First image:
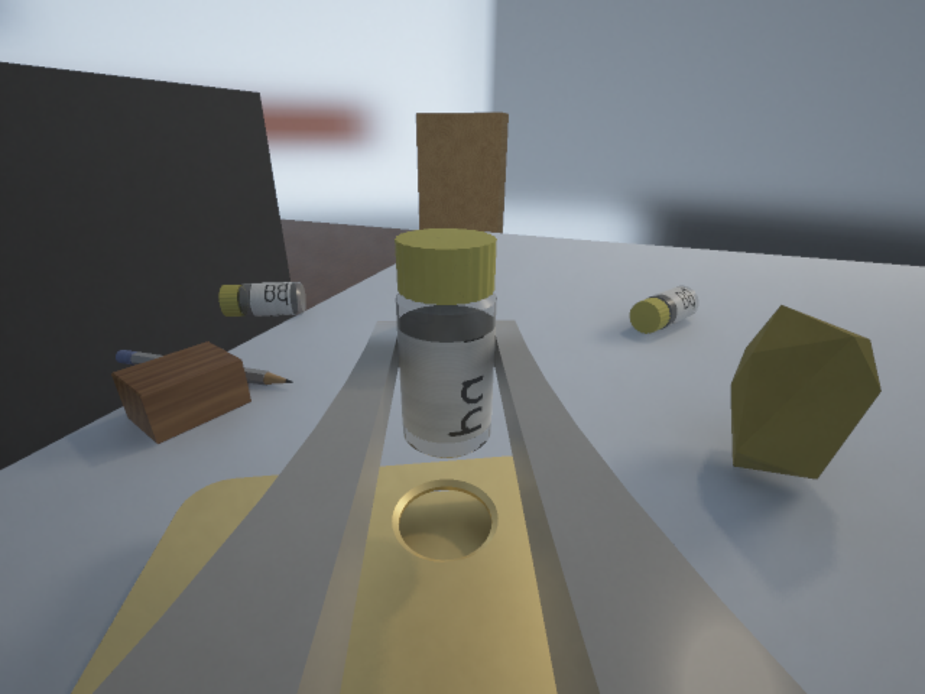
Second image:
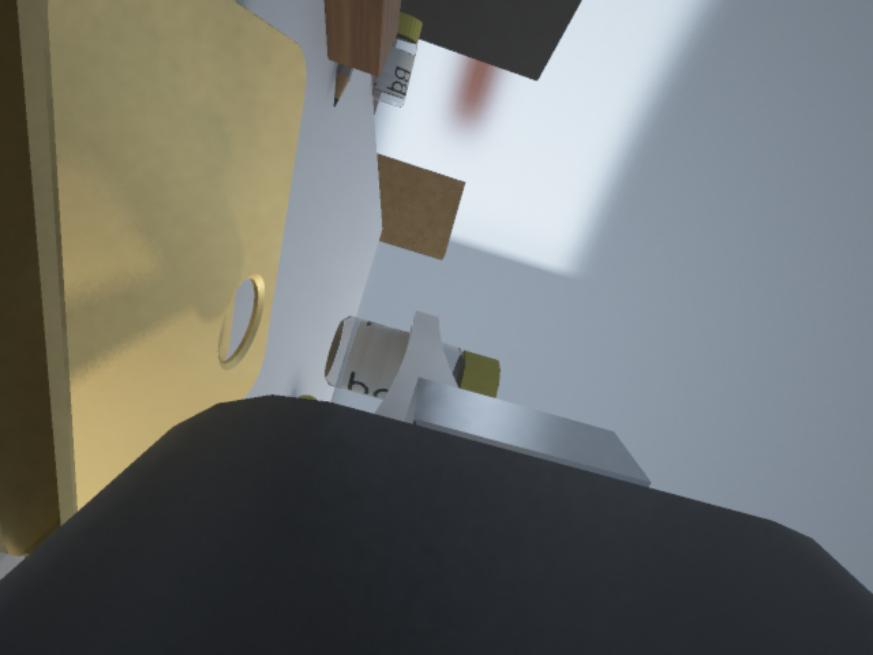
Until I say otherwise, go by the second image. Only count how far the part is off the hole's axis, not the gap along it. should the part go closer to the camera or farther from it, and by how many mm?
closer to the camera, 1.0 mm

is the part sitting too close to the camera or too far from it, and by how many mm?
too far from the camera, 1.0 mm

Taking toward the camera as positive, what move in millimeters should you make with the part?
1.0 mm
